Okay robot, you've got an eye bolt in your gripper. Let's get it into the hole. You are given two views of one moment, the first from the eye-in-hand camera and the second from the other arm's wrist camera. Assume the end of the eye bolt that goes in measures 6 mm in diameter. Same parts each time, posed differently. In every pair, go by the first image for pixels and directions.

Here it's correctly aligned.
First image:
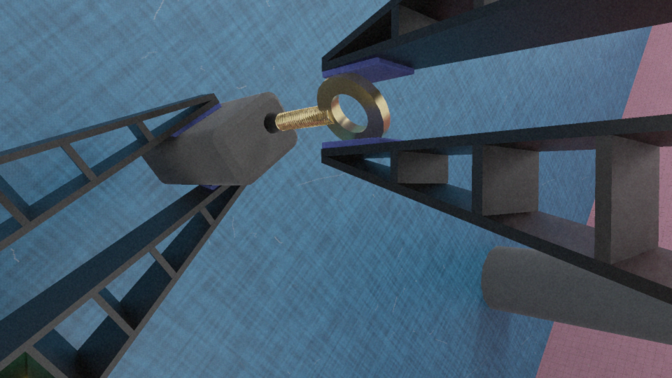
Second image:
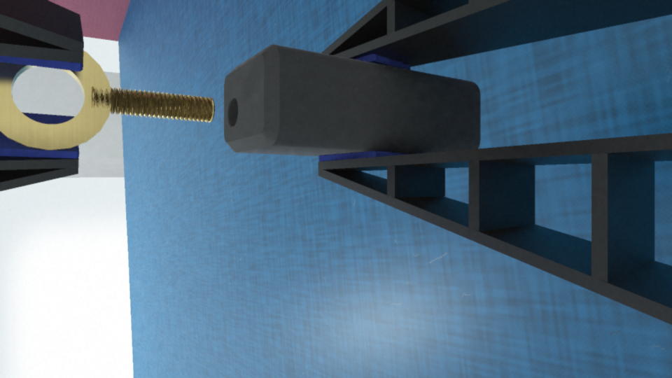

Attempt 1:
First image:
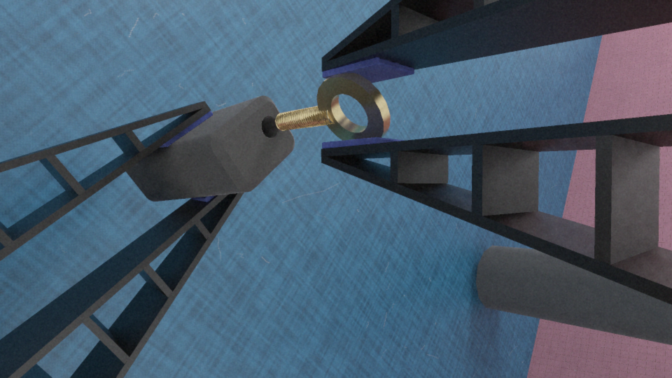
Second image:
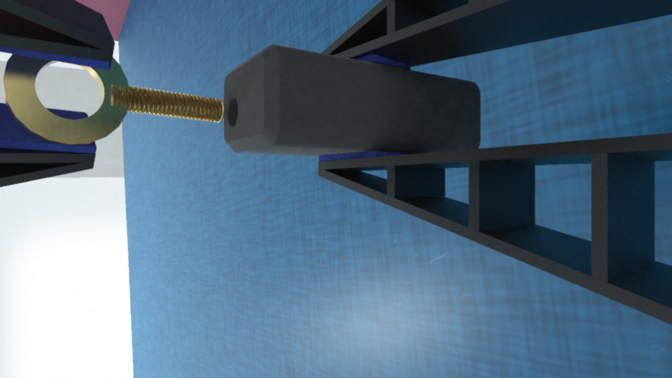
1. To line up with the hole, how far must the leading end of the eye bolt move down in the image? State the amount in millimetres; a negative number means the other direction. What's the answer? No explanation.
0.8
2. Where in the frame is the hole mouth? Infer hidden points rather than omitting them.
(270,127)
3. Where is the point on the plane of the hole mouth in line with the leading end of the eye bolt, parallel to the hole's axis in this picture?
(278,122)
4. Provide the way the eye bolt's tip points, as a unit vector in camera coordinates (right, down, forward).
[-0.69, -0.01, 0.73]
